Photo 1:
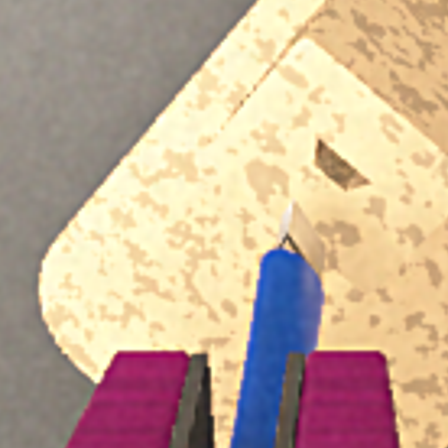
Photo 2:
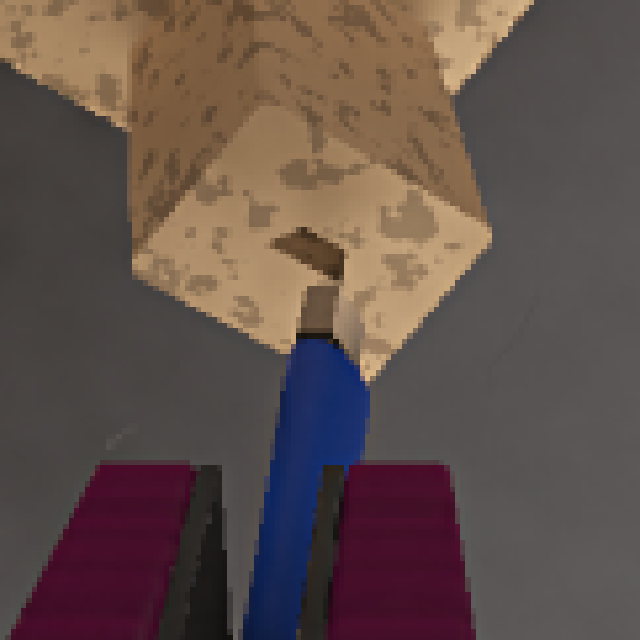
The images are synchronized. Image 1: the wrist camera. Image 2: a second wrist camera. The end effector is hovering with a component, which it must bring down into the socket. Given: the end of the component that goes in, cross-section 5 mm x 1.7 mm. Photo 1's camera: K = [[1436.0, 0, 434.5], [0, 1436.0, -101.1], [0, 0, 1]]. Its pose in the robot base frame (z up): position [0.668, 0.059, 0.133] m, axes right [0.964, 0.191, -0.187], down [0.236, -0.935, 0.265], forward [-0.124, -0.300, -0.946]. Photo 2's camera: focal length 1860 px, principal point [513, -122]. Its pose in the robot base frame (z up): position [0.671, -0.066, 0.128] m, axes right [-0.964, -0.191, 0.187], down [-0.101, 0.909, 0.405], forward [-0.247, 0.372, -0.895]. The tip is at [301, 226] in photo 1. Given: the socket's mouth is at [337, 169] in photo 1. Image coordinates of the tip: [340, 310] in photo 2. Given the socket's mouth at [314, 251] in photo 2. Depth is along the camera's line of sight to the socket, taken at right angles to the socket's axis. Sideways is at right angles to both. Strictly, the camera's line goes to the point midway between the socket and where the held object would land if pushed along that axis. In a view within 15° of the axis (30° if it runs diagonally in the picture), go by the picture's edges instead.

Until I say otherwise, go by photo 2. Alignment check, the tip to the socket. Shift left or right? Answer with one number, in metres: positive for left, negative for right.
0.0010
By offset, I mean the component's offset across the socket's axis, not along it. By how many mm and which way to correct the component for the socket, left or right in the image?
1.0 mm left
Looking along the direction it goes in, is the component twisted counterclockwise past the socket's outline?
No.
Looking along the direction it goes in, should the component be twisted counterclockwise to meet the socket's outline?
Yes.
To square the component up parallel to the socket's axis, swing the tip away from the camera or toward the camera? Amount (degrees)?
toward, 5°
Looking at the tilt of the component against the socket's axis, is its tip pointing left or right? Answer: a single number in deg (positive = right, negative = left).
10
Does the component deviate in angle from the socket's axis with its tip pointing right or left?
right
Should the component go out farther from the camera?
Yes
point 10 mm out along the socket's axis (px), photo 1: [303, 227]
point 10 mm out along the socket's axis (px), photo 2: [330, 351]
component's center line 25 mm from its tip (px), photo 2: [293, 608]
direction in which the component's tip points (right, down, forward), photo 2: [0.00, -0.34, 0.94]
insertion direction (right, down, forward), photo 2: [-0.19, -0.41, 0.89]
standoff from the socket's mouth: 0.0078 m
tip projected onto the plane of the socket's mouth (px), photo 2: [327, 235]
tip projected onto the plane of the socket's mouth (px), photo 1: [327, 180]
